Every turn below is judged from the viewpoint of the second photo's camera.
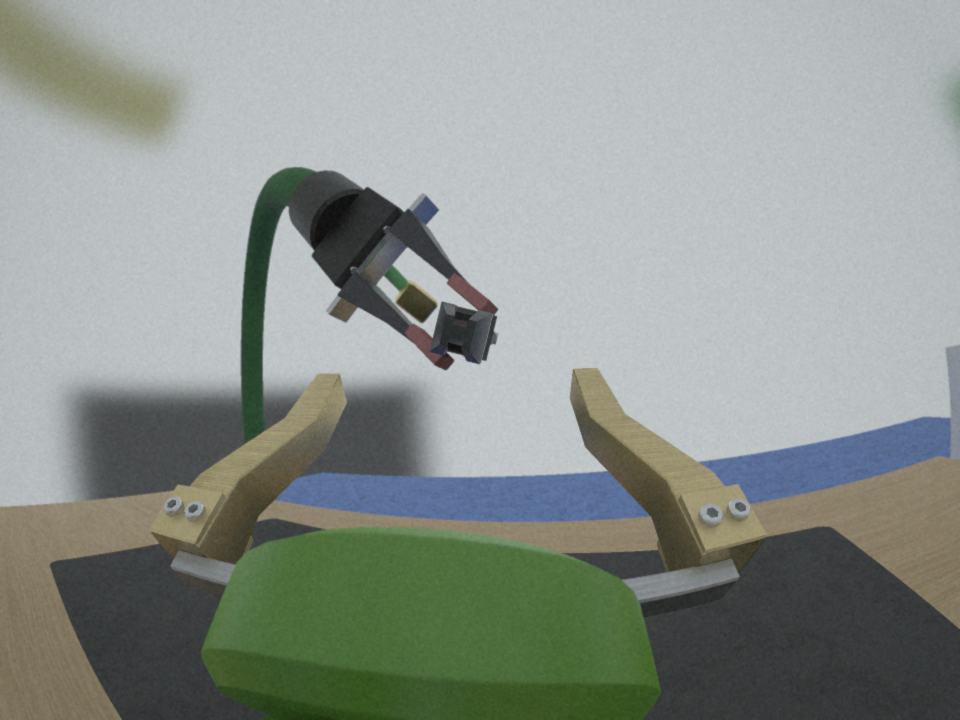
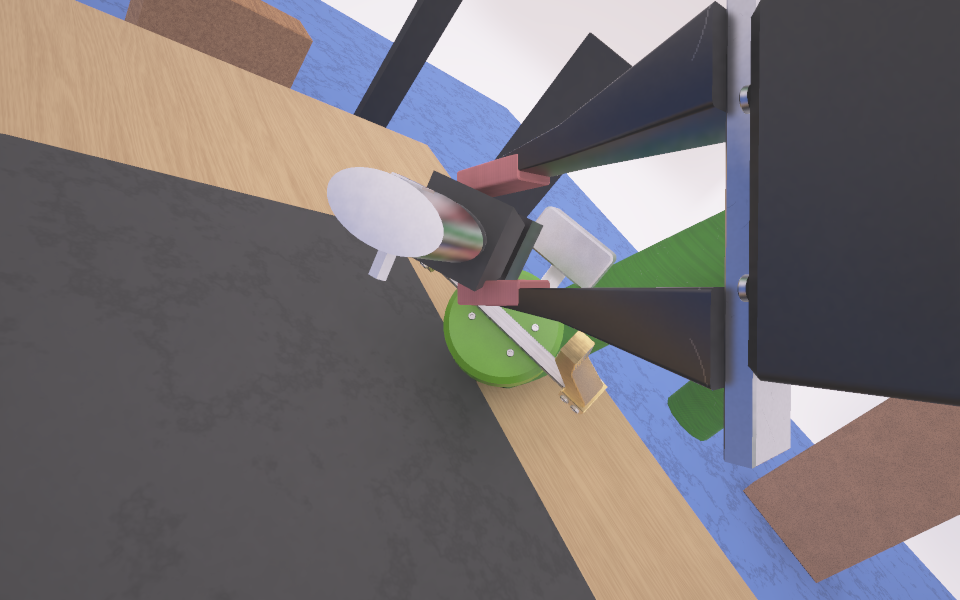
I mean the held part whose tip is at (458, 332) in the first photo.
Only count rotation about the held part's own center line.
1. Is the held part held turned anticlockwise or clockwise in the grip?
clockwise

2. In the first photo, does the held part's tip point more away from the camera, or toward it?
toward
